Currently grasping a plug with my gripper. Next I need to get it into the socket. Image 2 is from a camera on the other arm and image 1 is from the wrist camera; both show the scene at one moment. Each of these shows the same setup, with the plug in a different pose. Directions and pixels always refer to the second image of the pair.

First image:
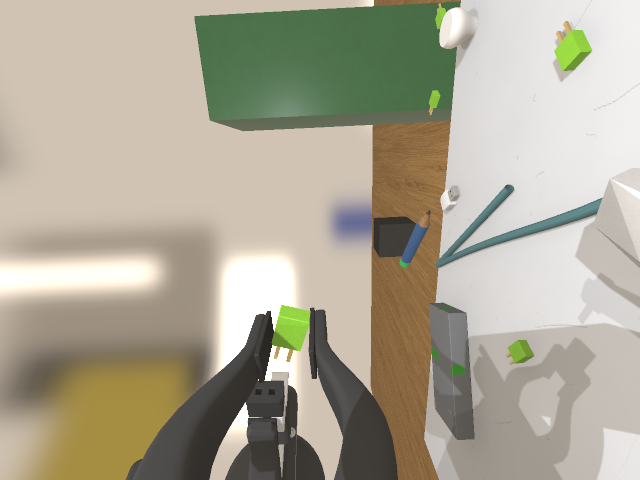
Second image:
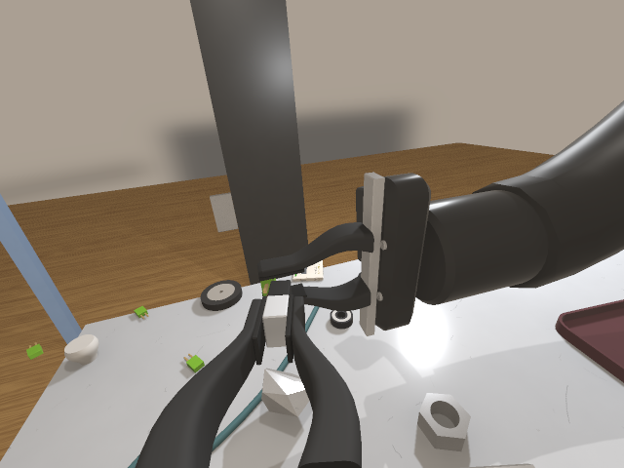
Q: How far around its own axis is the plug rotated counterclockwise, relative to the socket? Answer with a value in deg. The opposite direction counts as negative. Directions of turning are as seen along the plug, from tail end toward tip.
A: -5.0
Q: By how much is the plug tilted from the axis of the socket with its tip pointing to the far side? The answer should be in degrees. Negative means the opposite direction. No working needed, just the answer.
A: -12.8

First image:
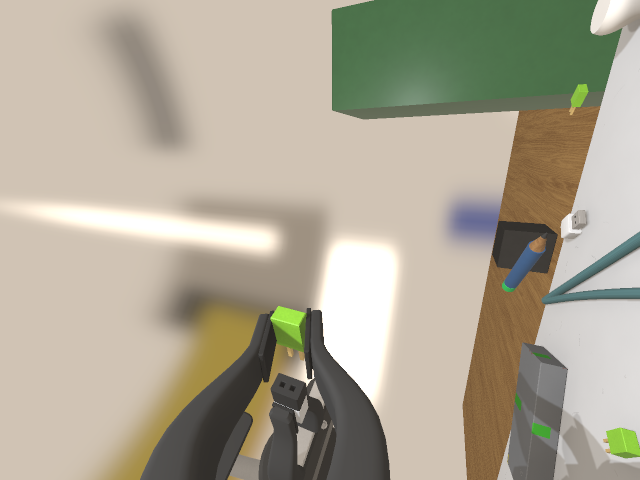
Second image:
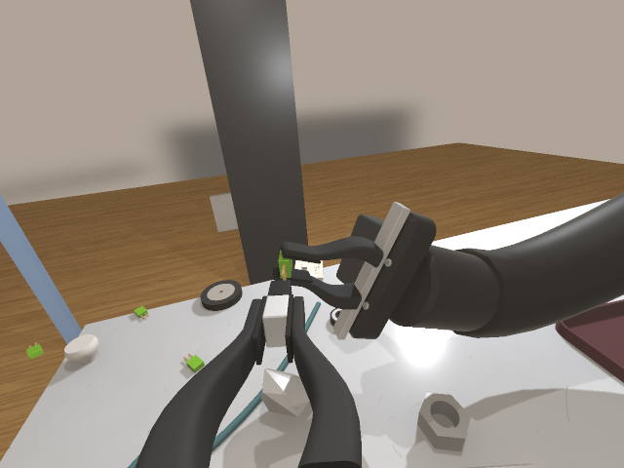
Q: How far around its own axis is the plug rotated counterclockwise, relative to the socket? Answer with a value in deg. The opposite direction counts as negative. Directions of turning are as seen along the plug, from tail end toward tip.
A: -0.2
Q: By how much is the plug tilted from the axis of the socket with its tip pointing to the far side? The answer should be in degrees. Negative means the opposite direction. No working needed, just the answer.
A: 1.6

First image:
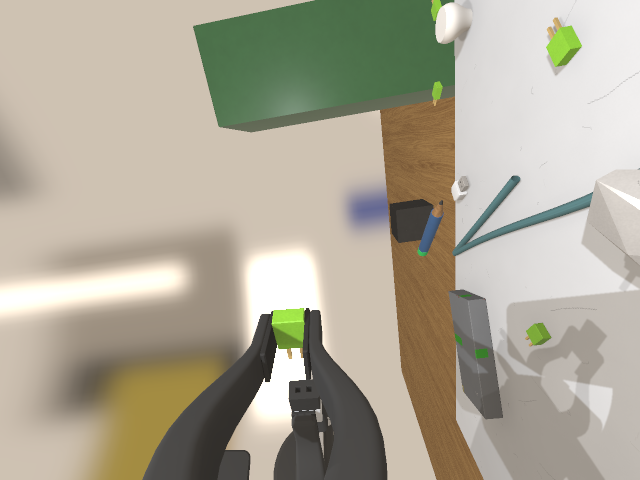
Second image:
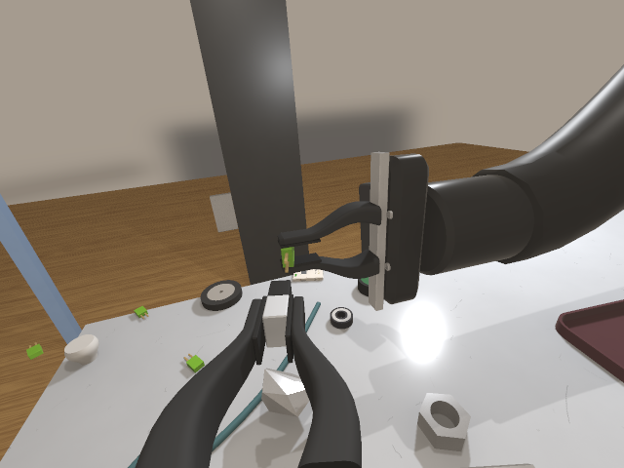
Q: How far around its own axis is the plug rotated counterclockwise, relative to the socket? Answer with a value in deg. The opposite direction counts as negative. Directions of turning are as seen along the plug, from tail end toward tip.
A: 0.0
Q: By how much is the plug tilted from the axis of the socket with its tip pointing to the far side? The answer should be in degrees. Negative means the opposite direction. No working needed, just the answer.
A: 0.0

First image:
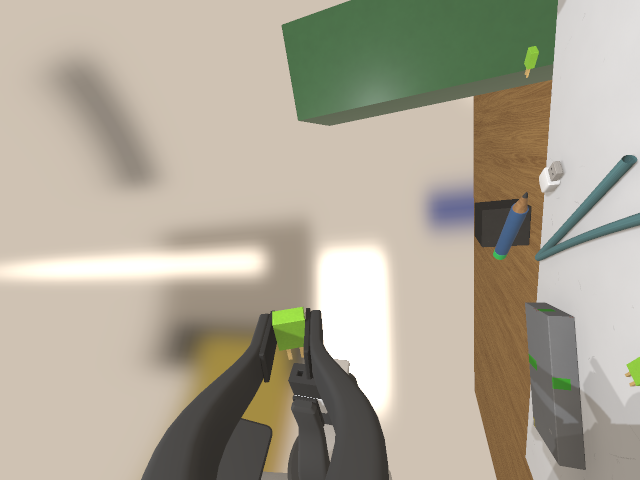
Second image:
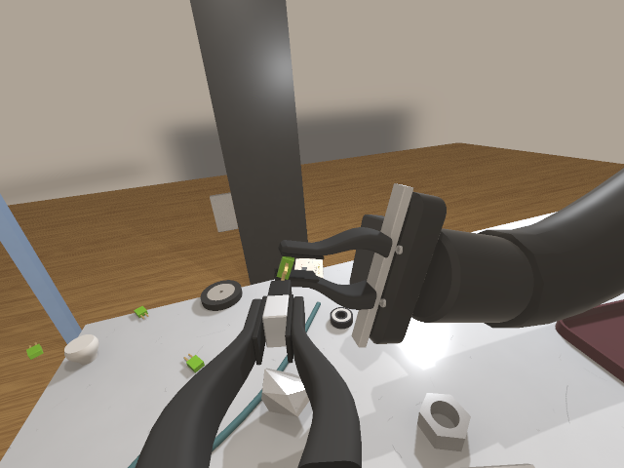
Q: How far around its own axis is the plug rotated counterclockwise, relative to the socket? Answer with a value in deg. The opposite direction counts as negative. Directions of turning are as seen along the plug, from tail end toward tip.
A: 21.4
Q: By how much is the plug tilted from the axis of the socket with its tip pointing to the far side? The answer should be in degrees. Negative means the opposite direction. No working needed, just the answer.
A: -4.8

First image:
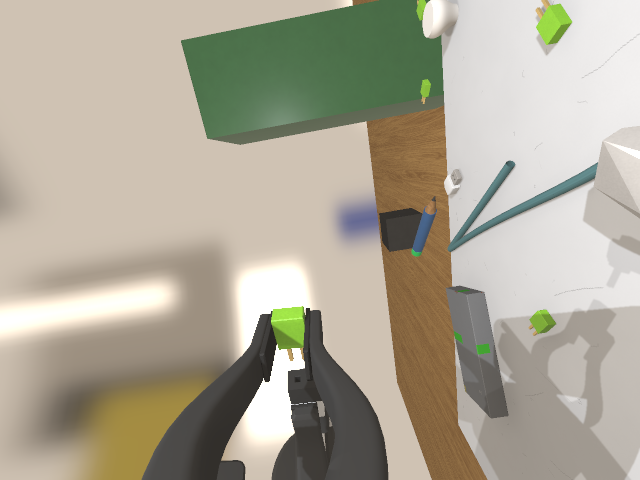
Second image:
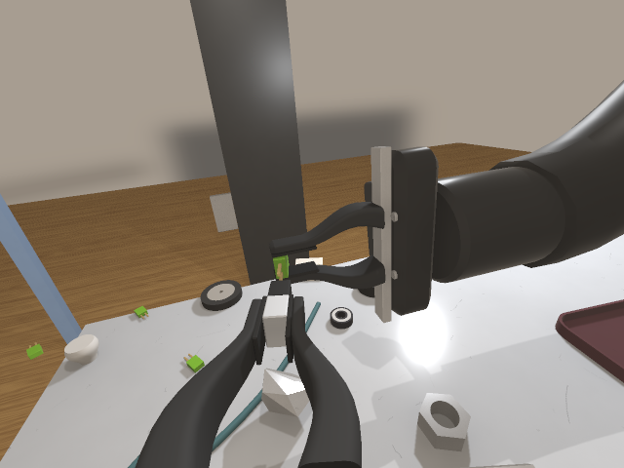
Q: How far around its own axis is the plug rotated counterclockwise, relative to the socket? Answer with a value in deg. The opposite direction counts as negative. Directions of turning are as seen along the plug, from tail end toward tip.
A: -2.6
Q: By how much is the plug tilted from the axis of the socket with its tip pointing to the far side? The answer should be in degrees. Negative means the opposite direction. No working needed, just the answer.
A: 1.2

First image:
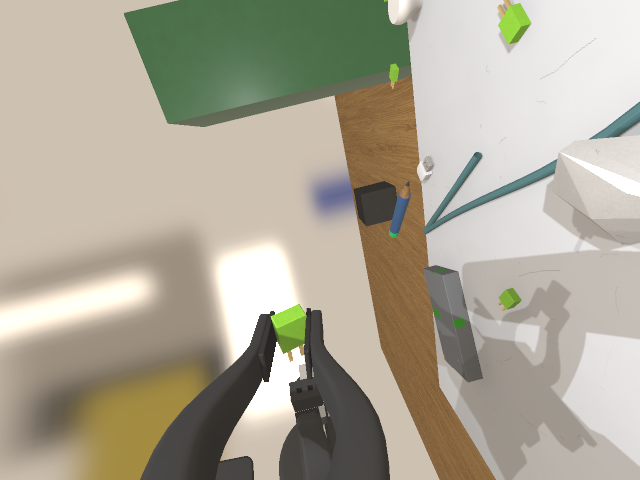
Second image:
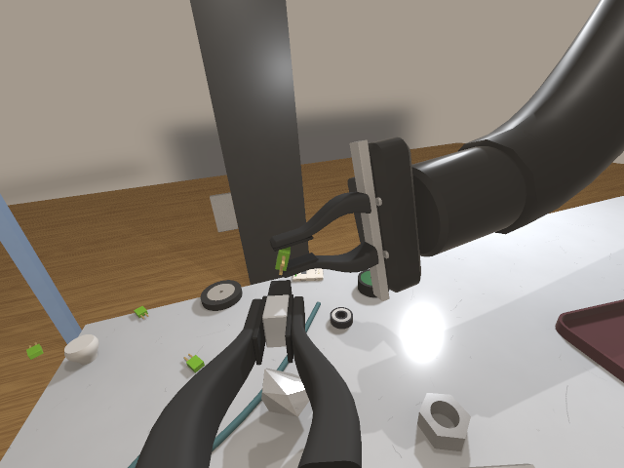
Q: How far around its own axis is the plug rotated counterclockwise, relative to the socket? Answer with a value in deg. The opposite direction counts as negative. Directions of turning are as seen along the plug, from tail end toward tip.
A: 17.4
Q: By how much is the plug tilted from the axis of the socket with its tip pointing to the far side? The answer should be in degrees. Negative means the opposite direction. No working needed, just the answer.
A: -2.4
